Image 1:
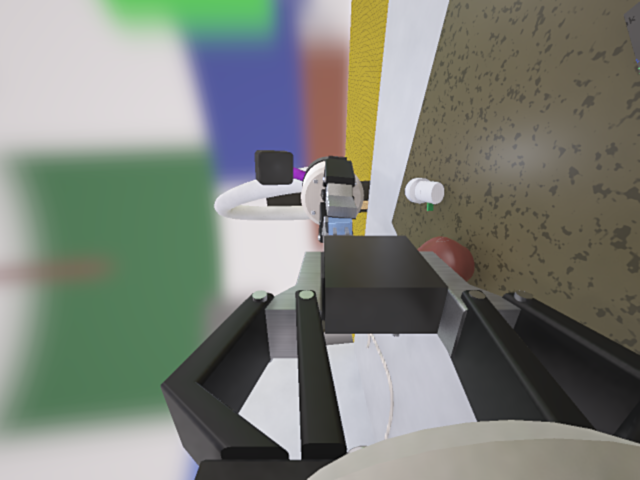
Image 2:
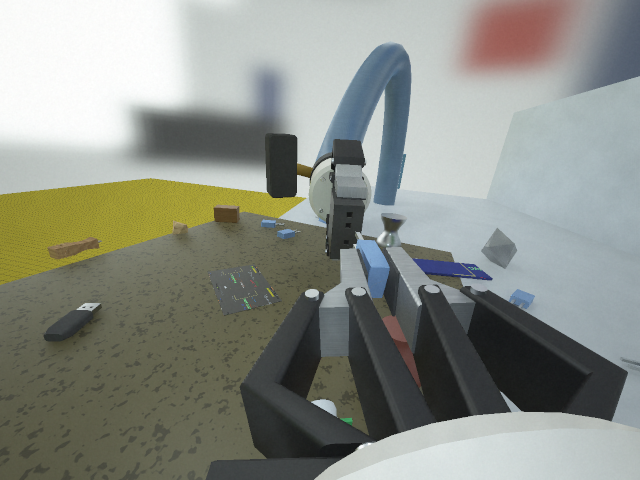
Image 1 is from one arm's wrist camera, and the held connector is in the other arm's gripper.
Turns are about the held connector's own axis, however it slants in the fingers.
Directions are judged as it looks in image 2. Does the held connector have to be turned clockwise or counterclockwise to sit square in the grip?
Counterclockwise
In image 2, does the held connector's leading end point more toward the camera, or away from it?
Away
